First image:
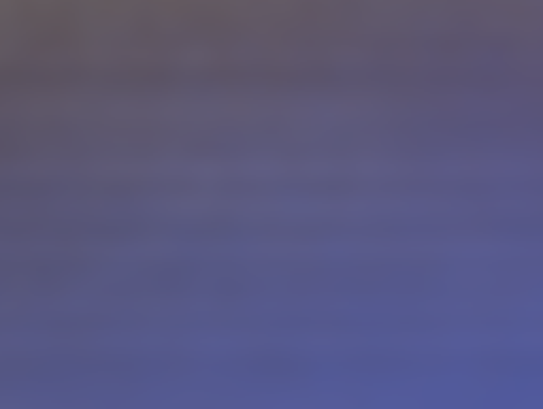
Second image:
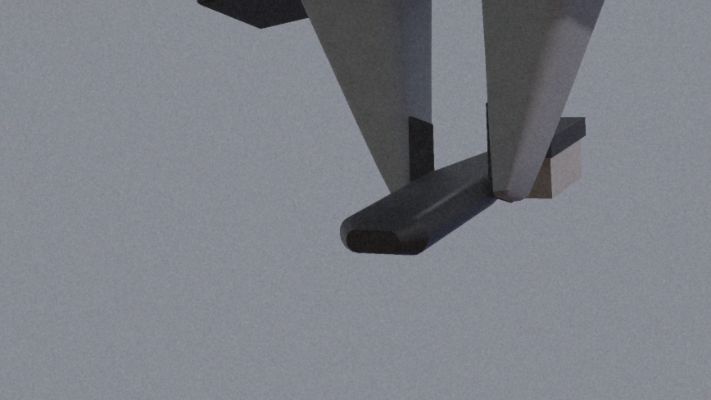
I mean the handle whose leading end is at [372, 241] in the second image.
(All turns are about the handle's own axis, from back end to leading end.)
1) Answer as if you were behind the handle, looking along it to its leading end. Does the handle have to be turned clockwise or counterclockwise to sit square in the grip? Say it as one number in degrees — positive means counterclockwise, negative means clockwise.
-9
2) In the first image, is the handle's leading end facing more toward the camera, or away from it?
away
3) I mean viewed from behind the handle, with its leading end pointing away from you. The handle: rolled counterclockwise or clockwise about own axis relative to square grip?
counterclockwise
